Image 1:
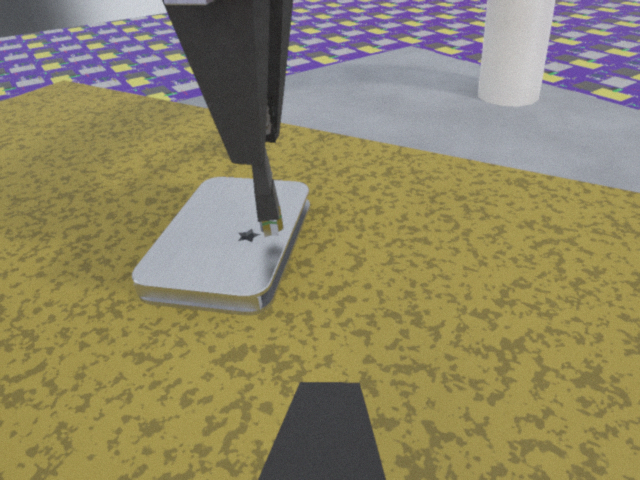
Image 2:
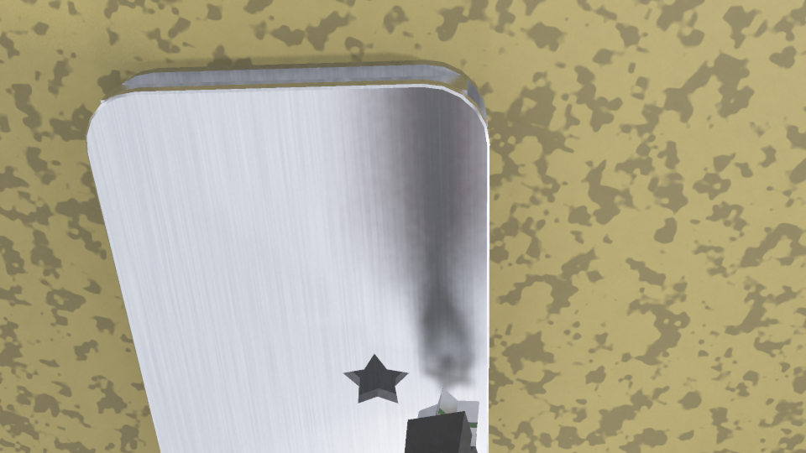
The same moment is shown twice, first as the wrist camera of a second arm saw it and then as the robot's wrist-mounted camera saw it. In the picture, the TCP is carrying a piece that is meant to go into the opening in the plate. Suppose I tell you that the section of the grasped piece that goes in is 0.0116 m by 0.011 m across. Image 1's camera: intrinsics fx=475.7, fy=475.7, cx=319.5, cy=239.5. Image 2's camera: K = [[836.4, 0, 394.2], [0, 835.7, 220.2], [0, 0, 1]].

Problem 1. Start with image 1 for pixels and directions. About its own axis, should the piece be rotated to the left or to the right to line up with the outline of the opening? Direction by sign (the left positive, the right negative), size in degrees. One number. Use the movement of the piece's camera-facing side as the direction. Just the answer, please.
14

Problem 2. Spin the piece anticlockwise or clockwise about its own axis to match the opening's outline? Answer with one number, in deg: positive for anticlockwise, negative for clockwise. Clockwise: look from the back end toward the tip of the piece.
-14

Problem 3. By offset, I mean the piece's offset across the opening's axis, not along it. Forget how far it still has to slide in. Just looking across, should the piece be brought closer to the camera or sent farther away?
farther away

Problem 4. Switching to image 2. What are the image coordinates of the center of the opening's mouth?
[376, 381]

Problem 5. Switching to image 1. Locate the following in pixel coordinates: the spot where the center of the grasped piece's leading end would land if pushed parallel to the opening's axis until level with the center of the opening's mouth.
[273, 241]

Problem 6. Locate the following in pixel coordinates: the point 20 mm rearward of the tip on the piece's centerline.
[265, 195]

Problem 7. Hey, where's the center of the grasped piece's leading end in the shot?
[272, 232]

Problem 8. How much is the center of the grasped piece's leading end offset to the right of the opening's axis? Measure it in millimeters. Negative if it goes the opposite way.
12.3

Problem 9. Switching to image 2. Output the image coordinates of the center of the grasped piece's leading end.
[451, 413]

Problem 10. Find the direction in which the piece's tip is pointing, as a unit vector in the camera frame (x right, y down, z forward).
[0.15, -0.39, 0.91]

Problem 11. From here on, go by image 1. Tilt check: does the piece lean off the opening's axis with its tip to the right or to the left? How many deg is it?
3° right

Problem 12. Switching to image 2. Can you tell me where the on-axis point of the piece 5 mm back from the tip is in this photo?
[449, 430]

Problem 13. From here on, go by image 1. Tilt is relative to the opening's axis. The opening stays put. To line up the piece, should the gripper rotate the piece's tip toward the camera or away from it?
Rotate the tip 6° away from the camera.

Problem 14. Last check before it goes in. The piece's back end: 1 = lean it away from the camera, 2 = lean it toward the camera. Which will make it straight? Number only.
2

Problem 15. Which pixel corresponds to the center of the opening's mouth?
[248, 235]

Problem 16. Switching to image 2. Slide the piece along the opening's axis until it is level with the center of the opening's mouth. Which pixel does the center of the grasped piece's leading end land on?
[451, 393]
